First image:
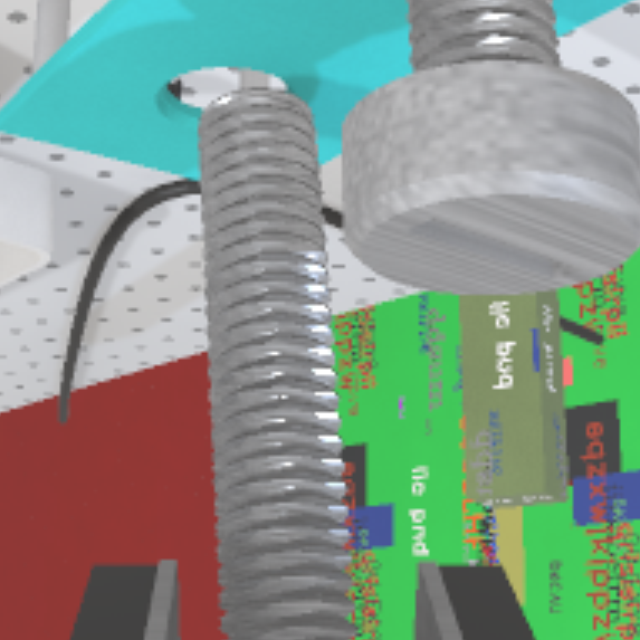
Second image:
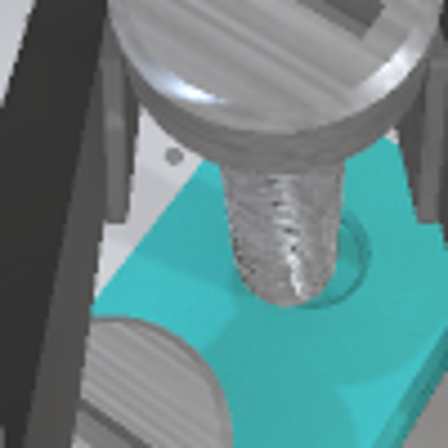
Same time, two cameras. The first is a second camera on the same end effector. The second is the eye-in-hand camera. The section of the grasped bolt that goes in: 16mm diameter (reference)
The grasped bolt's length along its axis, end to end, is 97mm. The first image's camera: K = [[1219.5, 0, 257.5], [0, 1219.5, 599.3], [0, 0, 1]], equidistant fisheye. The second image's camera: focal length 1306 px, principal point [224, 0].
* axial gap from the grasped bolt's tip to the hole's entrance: 5 mm
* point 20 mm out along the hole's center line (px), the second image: [316, 192]
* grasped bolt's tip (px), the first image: [256, 119]
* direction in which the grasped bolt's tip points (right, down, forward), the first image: [-0.05, -0.97, 0.24]
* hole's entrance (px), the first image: [226, 101]

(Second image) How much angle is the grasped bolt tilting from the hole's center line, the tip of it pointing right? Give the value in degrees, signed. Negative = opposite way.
2

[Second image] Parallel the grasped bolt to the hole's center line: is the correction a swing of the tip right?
no
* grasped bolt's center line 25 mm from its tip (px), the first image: [266, 278]
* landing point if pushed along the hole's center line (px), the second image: [284, 269]

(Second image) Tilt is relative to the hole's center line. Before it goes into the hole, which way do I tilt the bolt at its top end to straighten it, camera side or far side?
Far side

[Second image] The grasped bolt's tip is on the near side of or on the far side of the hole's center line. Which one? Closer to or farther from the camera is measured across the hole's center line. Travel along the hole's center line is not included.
near side
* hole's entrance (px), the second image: [309, 250]
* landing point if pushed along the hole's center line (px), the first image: [256, 90]
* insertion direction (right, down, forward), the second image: [0.00, 0.58, 0.82]
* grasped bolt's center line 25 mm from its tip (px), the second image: [283, 208]
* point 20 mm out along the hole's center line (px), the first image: [225, 232]
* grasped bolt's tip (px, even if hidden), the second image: [285, 257]
